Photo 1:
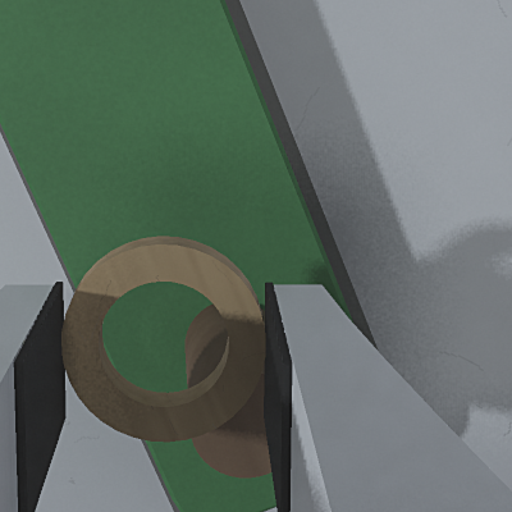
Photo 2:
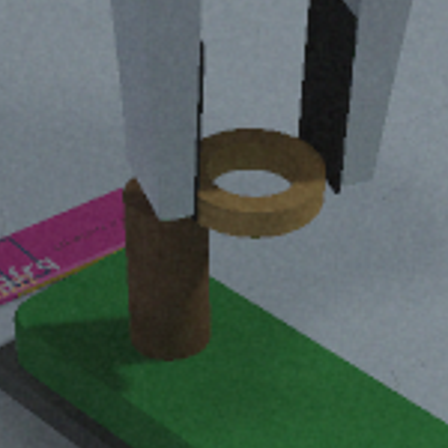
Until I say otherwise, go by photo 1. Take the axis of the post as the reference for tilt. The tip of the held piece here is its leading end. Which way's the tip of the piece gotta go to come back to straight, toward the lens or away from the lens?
Toward
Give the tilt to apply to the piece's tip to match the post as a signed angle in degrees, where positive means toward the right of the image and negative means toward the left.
-2°
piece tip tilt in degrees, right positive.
2
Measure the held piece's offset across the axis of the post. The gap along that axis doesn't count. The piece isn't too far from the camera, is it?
No, it isn't.
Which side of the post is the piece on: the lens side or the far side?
the lens side
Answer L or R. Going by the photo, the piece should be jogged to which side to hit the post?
R
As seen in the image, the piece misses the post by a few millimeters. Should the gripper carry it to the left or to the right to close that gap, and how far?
To the right, 8.6 mm
